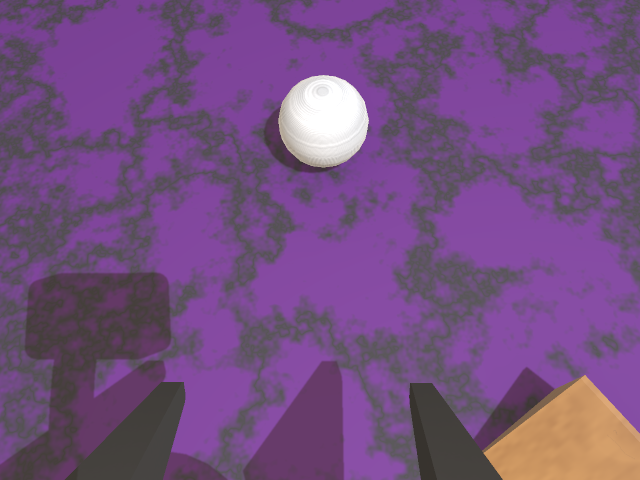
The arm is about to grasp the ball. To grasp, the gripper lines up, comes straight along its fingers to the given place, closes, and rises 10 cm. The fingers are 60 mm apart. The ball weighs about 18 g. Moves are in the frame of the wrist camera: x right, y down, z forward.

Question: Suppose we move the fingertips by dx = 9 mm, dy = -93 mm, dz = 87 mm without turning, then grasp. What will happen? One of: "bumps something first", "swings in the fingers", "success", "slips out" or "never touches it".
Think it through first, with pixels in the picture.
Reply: Open fingertips: (257, 116) and (396, 114)
Their height above the table: 21 mm
Way in: clear.
The fingers overlap it by 19 mm from their tips.
Width at the pads: 38 mm
Once gripped, the pads press on it head-on.
Weight: about 18 g
Center of mass: (323, 122)
The pads can hold that.
Answer: success
